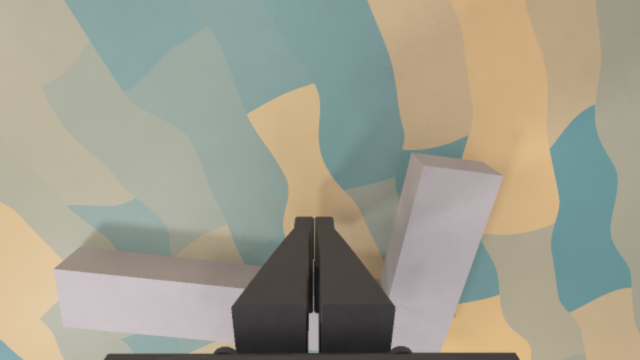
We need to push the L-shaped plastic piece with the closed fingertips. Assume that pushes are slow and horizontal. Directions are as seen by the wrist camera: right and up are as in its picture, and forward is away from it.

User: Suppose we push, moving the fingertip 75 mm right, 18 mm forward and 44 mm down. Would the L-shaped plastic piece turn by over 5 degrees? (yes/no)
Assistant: yes

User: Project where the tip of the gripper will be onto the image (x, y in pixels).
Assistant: (483, 327)

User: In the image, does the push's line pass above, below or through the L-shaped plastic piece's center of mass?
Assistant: Above it

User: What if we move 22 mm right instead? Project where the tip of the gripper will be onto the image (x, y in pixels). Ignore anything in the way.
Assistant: (368, 237)
